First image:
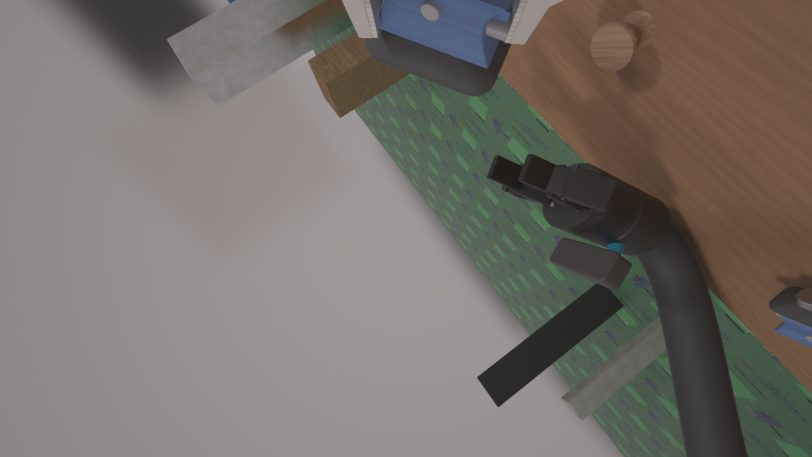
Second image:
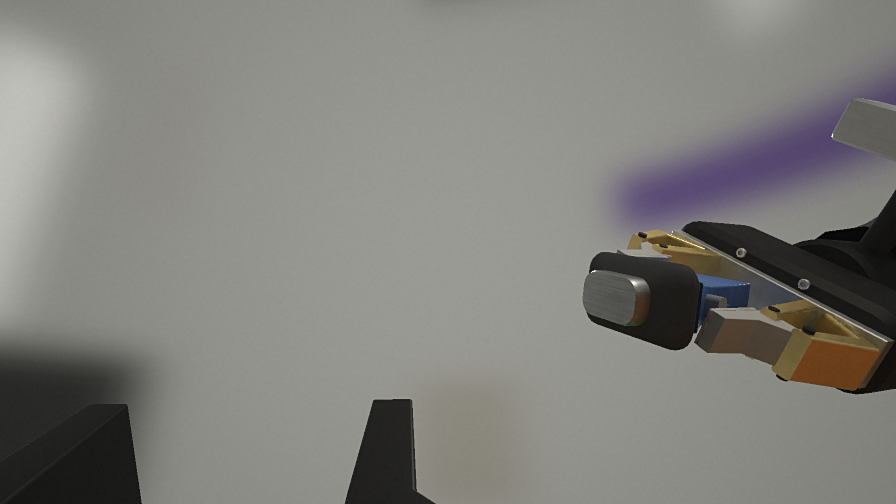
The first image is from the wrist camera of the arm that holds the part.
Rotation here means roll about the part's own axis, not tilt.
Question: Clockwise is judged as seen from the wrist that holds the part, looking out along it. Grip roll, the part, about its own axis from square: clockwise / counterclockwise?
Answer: clockwise
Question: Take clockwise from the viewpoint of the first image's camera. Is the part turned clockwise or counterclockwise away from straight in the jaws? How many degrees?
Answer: clockwise, 19 degrees
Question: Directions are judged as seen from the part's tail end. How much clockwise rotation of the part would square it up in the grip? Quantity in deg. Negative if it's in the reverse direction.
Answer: -19
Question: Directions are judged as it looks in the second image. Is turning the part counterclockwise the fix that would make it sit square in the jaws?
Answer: no
